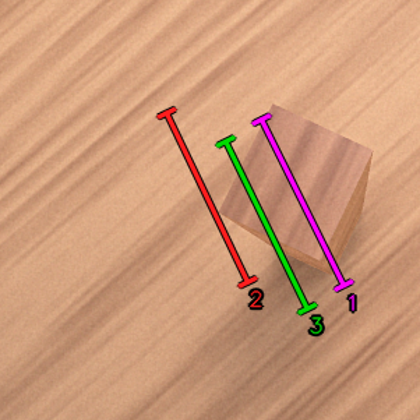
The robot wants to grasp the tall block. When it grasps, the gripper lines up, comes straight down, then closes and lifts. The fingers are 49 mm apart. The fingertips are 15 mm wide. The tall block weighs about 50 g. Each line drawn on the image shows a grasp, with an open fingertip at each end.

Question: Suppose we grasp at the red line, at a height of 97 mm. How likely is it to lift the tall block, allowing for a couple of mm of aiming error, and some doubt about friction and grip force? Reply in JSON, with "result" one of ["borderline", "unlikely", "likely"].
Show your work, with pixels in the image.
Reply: Open fingertips: (166, 113) and (247, 282)
Way in: clear.
The fingers overlap it by 27 mm from their tips.
They only catch its edge, so the first finger pushes it aside.
Answer: {"result": "unlikely"}
